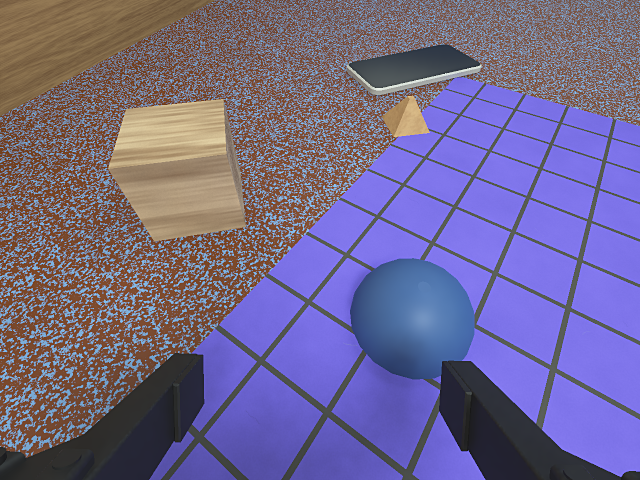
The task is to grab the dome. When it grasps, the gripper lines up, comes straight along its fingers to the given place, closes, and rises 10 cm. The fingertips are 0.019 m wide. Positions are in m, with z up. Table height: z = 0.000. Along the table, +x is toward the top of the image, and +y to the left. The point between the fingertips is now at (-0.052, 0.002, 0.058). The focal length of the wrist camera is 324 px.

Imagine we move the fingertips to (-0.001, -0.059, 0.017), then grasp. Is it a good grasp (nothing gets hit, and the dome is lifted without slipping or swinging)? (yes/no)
yes

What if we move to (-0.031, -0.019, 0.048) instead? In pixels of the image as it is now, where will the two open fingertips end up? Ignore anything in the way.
(272, 334) and (472, 339)

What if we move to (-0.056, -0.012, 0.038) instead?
(249, 403) and (461, 409)
